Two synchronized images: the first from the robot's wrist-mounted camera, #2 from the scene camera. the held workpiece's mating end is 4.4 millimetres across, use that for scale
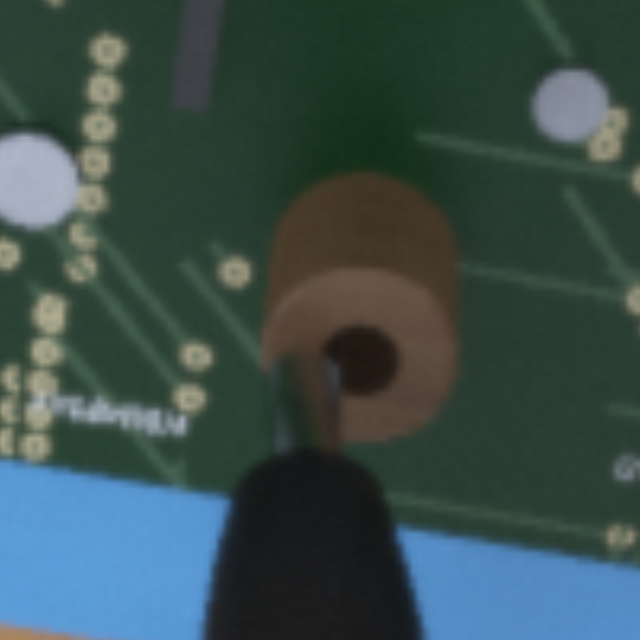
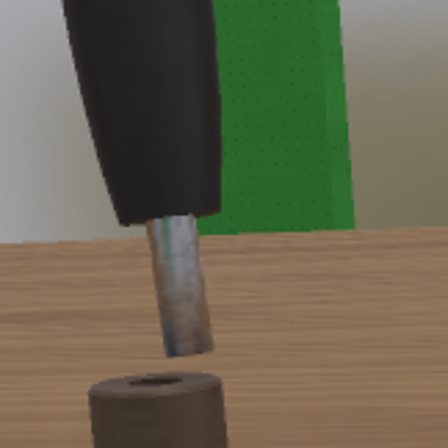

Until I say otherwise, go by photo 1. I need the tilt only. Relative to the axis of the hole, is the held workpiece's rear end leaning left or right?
right

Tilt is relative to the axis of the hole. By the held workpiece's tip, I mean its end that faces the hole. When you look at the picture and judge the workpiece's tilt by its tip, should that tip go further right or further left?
The tip should go further right.

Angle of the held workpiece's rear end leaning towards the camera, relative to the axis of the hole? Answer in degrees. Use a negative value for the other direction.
-8

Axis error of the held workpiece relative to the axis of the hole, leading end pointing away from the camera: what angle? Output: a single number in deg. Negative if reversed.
-8
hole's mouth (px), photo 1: (359, 360)
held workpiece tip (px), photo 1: (302, 377)
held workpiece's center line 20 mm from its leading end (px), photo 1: (311, 608)
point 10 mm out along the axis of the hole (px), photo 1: (356, 448)
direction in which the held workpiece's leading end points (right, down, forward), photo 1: [-0.05, -0.75, 0.66]
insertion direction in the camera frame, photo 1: [0.00, -0.65, 0.76]
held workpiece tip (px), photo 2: (190, 355)
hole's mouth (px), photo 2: (154, 381)
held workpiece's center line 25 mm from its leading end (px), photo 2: (147, 67)
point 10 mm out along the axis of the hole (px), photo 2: (143, 268)
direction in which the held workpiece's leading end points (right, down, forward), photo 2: [0.13, 0.98, 0.14]
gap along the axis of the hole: 2.1 mm
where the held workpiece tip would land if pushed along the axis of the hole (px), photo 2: (192, 379)
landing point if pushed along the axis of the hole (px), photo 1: (304, 359)

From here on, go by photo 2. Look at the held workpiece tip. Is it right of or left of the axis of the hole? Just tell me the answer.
right

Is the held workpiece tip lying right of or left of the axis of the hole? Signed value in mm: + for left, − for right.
-3.3
